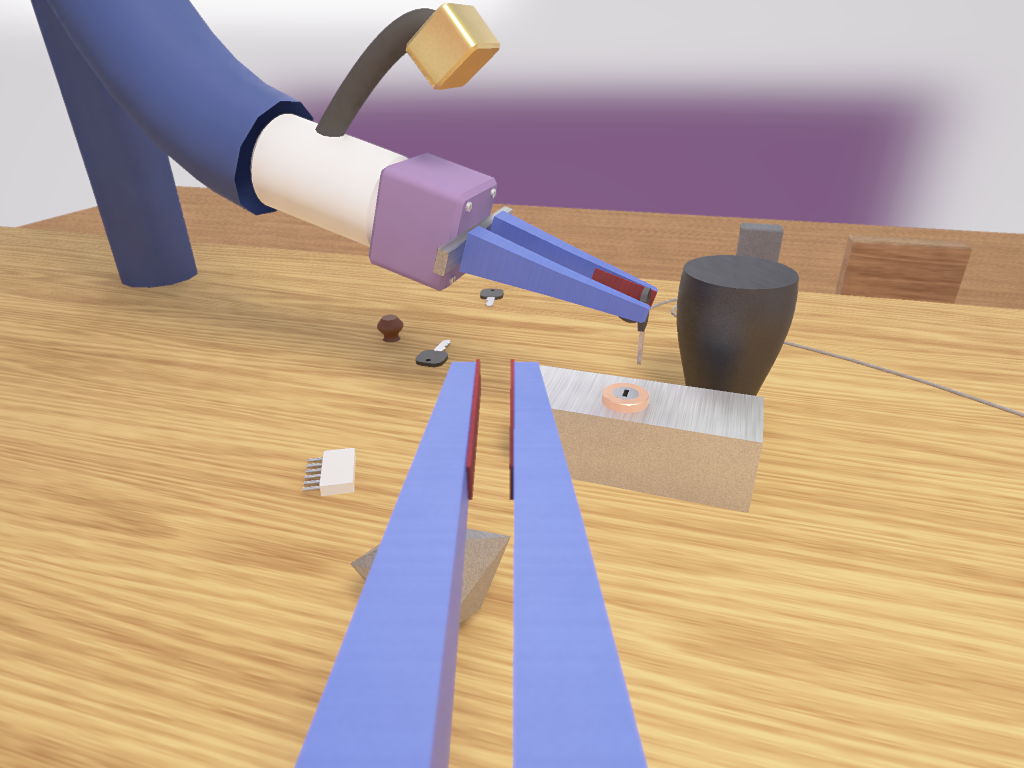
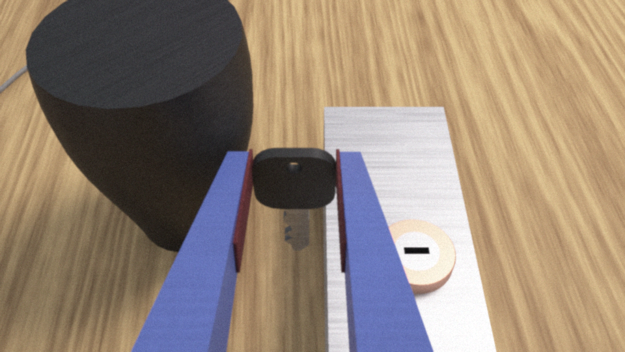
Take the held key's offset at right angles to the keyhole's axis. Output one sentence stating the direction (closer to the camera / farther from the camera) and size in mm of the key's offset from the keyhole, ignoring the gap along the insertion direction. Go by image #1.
The key is 34.1 mm farther from the camera.

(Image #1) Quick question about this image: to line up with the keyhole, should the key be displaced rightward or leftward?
It should be displaced leftward.
